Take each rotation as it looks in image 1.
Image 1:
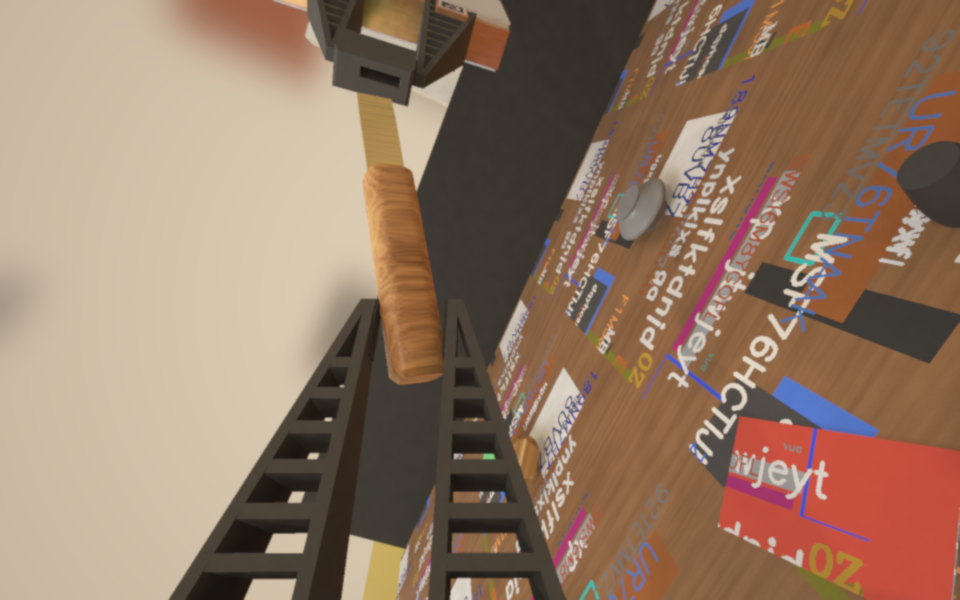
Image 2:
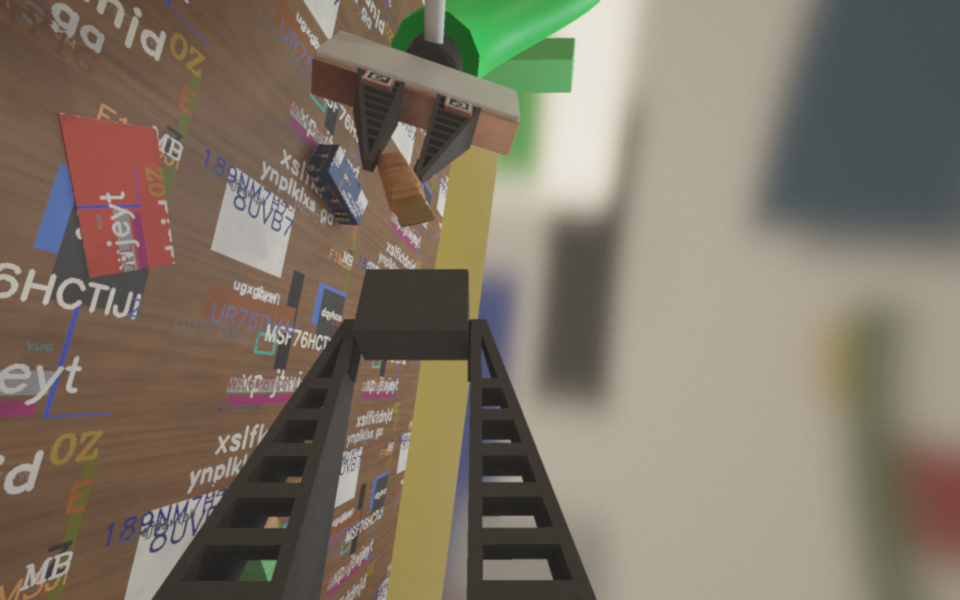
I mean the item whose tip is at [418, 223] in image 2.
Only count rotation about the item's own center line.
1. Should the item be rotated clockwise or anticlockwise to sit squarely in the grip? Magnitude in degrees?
25° anticlockwise
